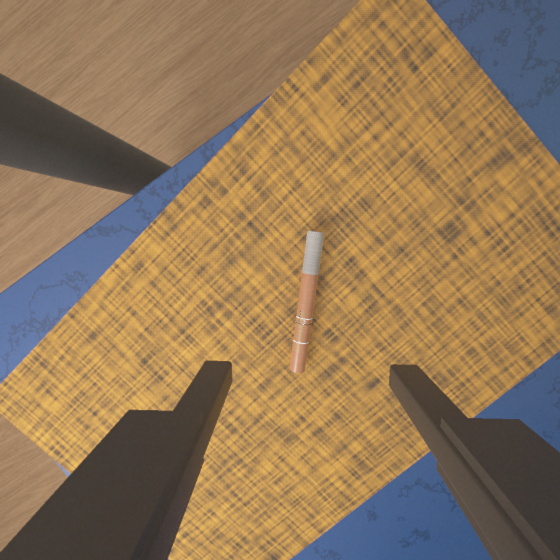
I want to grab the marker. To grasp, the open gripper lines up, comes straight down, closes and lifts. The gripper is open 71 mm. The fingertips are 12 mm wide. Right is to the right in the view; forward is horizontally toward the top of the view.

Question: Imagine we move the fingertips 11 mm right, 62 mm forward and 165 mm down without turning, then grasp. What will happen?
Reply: It's held firmly, and lifts cleanly.

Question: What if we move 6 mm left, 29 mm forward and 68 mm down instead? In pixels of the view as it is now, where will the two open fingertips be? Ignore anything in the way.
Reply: (241, 284) and (348, 285)

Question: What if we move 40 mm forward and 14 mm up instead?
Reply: (223, 292) and (405, 294)

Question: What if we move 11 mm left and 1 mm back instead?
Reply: (209, 373) and (363, 376)

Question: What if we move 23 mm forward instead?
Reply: (231, 322) and (390, 325)
